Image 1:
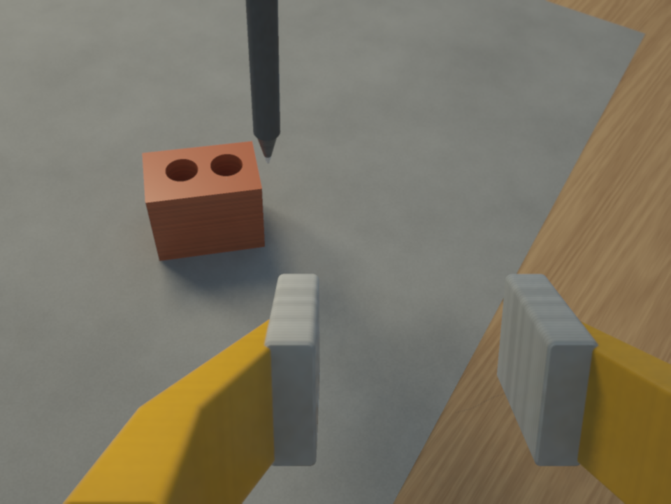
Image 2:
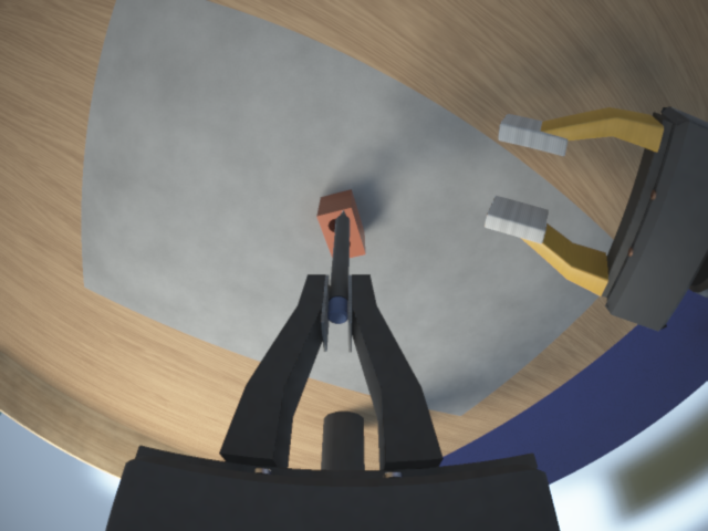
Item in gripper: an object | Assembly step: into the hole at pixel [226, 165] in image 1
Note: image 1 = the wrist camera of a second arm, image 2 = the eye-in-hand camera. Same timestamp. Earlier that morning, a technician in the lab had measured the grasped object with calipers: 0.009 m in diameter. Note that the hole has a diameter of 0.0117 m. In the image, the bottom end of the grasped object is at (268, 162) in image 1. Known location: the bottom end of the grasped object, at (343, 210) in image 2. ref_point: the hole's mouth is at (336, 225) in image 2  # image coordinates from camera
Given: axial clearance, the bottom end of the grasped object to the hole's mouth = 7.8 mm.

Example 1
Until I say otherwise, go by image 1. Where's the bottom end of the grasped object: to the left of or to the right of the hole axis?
Right
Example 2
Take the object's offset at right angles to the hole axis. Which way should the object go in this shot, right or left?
It should go left.
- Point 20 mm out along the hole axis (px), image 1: (222, 121)
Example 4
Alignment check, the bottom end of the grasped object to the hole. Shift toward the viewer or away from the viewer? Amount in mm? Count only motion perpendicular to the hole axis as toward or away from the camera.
8.2 mm away
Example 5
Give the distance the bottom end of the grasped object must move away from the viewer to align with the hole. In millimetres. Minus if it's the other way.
8.2
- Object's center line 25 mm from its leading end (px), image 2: (342, 229)
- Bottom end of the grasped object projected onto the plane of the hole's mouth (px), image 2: (343, 205)
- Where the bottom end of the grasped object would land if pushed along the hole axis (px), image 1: (268, 178)
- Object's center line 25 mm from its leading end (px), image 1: (265, 105)
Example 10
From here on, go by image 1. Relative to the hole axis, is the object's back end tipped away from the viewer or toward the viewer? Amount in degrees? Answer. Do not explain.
0 degrees
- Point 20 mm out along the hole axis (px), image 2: (335, 240)
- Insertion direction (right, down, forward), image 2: [0.00, -0.59, 0.81]
